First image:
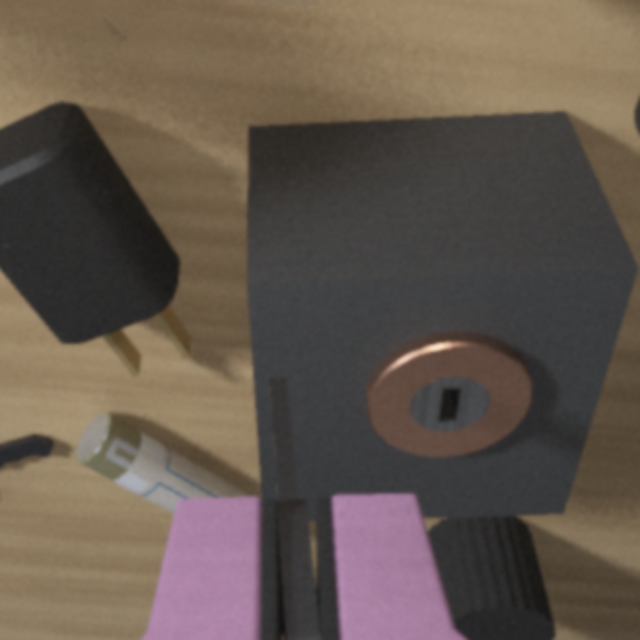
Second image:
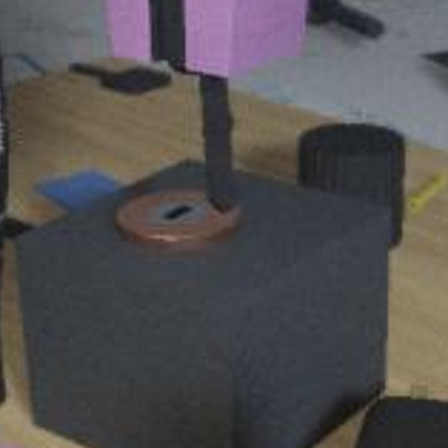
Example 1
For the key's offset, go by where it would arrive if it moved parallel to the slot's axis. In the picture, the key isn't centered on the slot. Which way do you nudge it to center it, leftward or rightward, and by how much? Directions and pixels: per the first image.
Rightward, 26.4 mm
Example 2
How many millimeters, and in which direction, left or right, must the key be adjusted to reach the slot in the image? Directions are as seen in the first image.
26.4 mm, right
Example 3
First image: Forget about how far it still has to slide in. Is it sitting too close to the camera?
Yes
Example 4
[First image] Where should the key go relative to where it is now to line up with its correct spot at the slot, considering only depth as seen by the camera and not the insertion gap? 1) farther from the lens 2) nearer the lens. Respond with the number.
1
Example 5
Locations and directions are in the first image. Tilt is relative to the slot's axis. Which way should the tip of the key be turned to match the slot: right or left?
Right
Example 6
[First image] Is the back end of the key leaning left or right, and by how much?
Right, 2.5°
